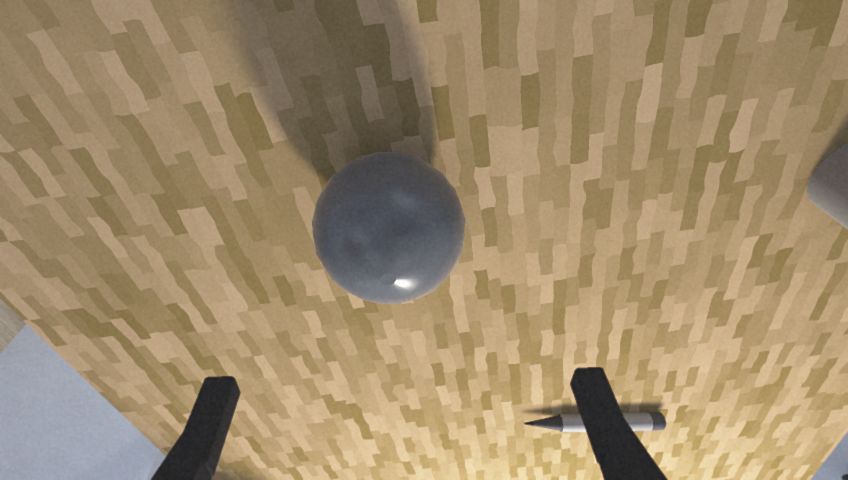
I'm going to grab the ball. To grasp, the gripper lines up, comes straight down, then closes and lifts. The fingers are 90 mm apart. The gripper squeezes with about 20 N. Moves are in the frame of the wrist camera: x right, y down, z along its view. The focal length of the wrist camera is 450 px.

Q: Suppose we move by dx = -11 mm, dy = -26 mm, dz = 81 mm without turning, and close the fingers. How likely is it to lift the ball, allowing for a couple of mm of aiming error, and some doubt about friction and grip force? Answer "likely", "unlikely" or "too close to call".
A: too close to call

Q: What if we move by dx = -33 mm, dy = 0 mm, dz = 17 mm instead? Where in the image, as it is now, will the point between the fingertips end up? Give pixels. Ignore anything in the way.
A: (301, 362)

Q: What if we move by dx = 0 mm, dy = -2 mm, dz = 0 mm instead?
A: (407, 372)
